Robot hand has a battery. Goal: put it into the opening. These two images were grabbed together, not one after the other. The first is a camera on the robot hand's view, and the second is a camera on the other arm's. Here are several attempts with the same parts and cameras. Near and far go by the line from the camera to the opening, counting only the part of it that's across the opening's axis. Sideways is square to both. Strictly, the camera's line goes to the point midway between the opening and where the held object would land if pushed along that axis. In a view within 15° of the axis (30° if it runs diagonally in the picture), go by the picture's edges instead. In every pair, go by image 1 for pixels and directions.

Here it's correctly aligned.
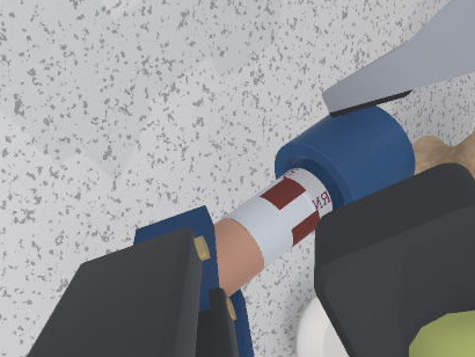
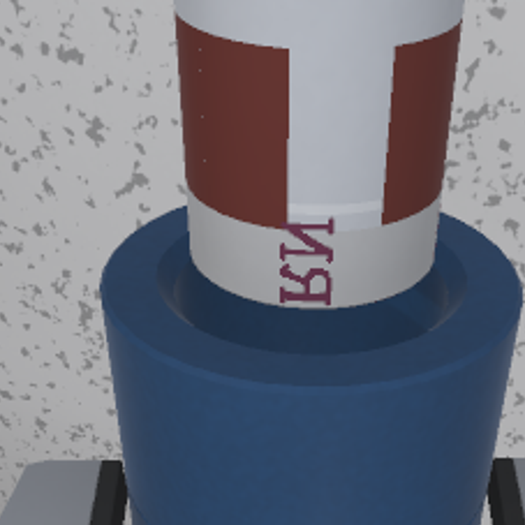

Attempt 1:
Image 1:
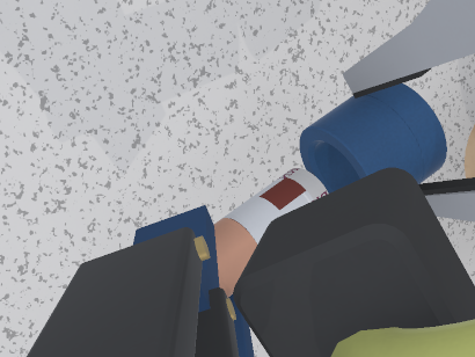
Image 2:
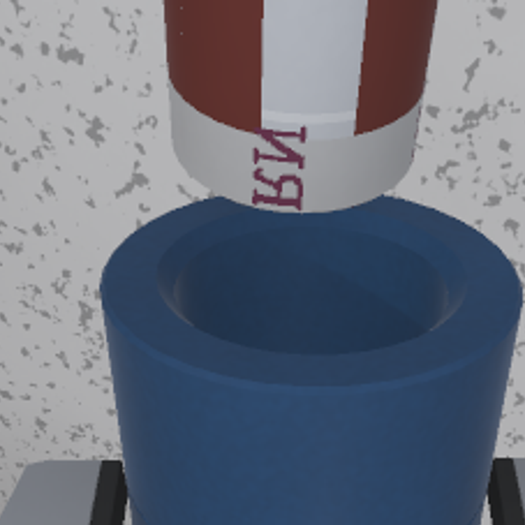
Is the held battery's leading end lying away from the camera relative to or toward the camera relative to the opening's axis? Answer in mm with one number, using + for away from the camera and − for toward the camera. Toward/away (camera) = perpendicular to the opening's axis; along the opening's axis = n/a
6.1

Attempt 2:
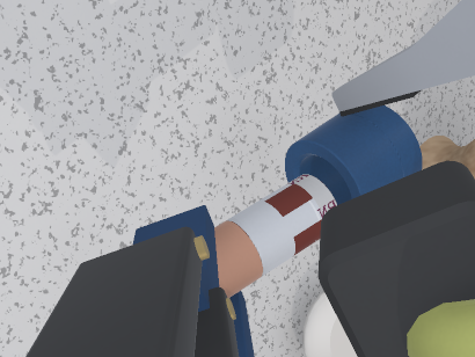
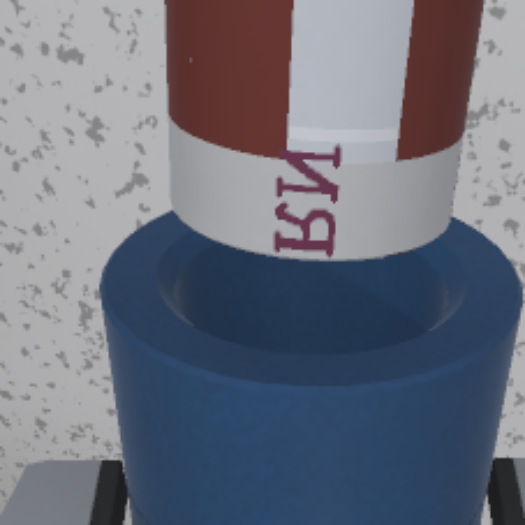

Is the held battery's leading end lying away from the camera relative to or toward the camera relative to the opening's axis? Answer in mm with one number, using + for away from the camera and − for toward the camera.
-6.4

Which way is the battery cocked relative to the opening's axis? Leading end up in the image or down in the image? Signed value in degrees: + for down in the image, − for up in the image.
3

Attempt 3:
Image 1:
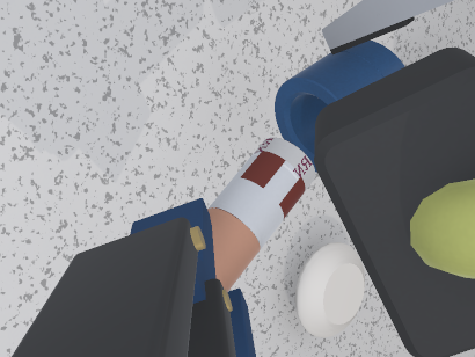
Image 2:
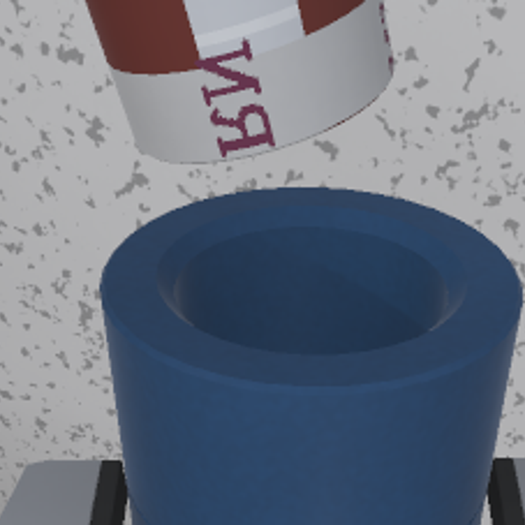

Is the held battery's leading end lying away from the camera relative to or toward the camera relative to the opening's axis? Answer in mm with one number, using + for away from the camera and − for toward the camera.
1.7

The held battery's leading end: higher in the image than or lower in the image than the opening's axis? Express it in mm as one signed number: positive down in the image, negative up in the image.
3.3

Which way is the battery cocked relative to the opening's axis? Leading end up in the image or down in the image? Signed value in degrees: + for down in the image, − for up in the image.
-14

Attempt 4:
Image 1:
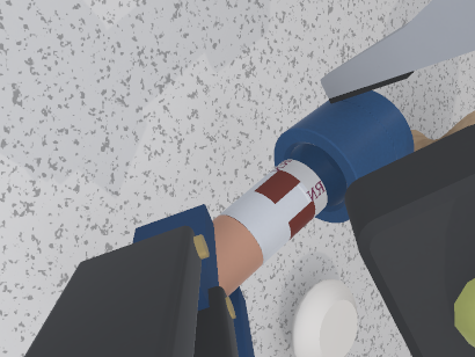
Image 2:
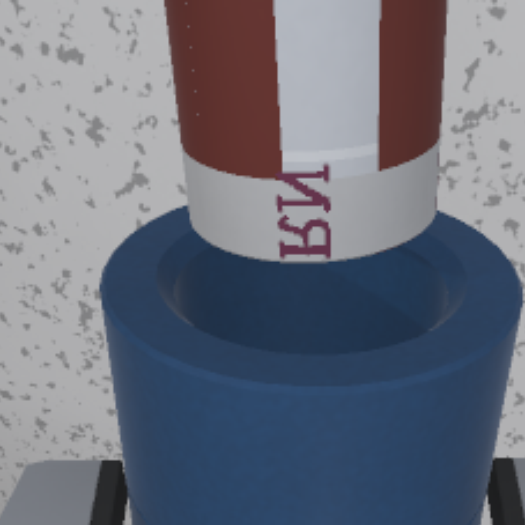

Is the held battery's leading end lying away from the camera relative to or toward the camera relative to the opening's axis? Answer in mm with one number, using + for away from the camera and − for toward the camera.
1.1

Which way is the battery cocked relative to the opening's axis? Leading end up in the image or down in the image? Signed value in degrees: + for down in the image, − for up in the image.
-2
